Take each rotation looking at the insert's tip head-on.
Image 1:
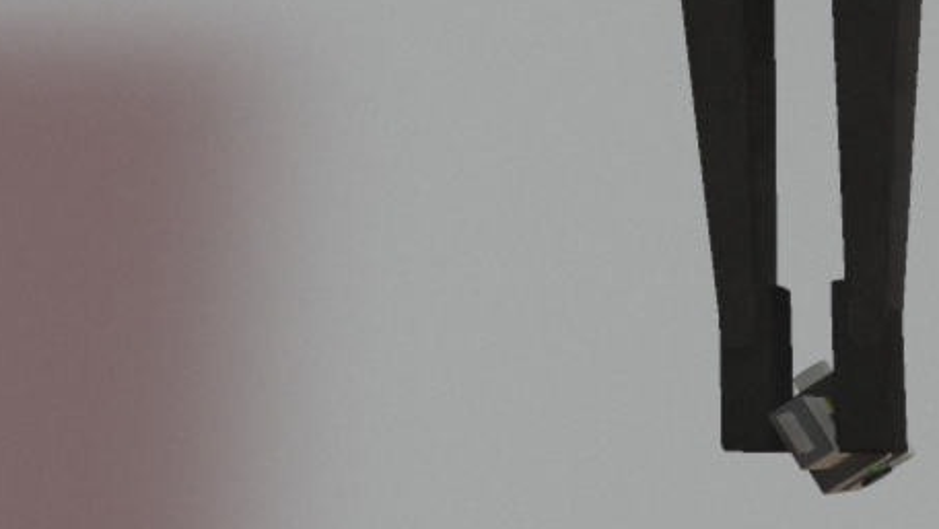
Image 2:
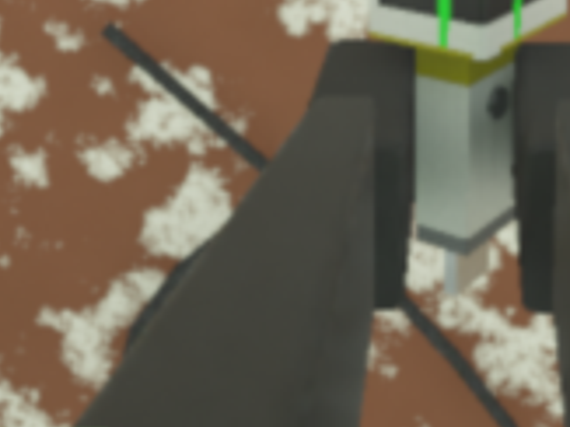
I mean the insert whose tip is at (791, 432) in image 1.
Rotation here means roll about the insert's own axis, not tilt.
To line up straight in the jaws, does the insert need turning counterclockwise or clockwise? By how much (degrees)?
clockwise, 31.6°
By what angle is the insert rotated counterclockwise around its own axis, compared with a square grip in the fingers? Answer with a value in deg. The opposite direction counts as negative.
31.6
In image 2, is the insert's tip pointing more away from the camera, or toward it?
away
